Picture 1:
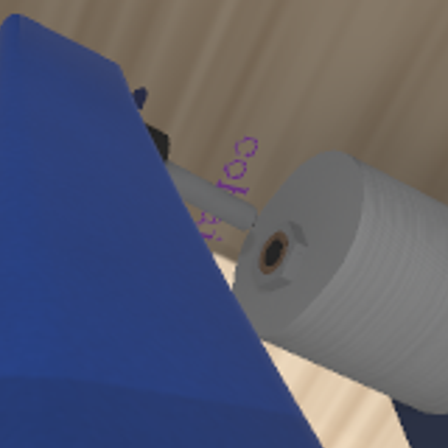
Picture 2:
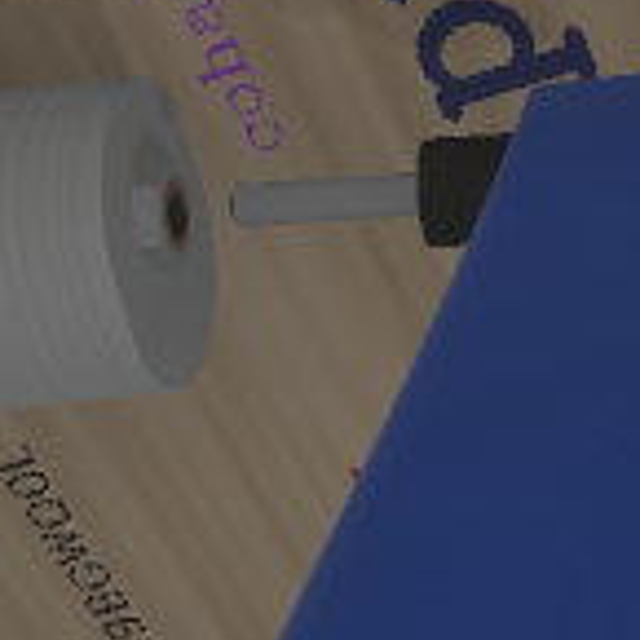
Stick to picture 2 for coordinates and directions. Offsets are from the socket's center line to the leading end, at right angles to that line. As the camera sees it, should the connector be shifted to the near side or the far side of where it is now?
the near side
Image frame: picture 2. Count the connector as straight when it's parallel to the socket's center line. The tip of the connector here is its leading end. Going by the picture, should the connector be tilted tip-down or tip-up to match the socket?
tip-down
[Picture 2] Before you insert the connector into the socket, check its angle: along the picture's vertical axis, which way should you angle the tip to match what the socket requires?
Down
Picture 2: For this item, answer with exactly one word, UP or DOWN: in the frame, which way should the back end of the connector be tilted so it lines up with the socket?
UP
